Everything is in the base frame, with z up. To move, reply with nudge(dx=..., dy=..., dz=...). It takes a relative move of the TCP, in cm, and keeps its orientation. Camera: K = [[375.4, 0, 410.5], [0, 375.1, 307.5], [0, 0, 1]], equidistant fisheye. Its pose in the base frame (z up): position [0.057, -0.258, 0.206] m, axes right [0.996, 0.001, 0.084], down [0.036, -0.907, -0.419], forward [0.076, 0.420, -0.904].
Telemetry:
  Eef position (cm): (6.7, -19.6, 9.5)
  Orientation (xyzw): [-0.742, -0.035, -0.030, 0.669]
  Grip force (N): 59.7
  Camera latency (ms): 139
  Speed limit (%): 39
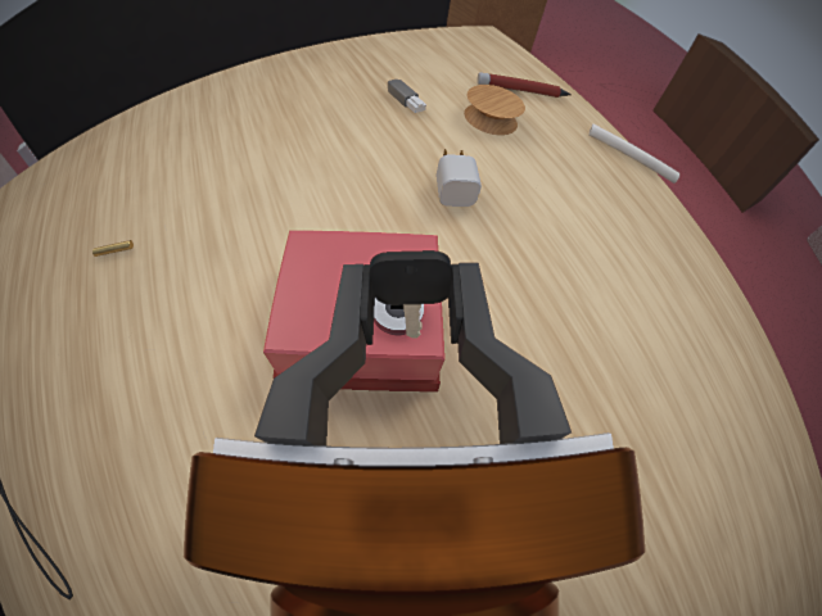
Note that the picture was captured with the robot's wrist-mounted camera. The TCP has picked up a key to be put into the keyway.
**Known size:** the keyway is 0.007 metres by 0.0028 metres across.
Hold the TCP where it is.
nudge(dx=0.0, dy=0.0, dz=0.0)
